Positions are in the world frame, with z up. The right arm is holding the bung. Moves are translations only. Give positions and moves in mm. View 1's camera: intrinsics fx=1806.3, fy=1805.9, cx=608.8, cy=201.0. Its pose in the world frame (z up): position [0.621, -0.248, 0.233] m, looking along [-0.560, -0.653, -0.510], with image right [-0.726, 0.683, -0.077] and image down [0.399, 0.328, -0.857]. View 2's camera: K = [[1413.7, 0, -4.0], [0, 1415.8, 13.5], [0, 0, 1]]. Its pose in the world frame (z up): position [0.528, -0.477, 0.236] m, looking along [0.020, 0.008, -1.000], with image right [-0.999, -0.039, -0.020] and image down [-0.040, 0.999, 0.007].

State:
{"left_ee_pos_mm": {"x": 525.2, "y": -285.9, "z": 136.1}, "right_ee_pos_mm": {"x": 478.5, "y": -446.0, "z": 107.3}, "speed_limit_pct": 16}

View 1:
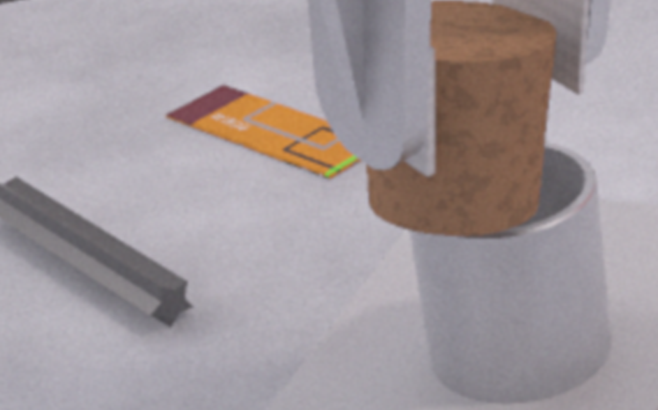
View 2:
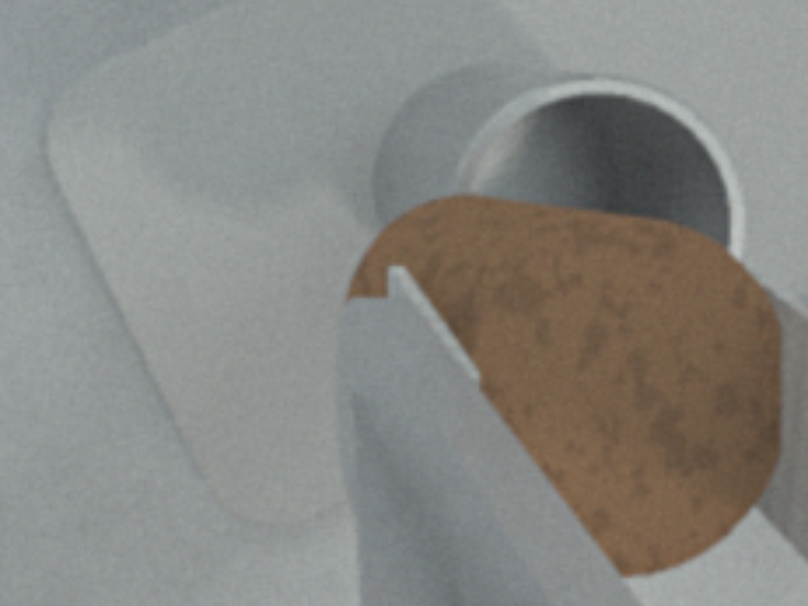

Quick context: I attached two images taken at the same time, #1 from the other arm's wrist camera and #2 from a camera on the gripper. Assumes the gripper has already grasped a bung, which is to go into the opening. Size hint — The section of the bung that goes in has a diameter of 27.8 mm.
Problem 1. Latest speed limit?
16%
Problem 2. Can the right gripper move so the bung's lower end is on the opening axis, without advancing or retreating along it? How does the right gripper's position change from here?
{"x": -16.3, "y": -9.4, "z": 0.0}
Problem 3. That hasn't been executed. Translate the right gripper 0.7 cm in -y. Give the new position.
{"x": 478.5, "y": -453.0, "z": 107.3}
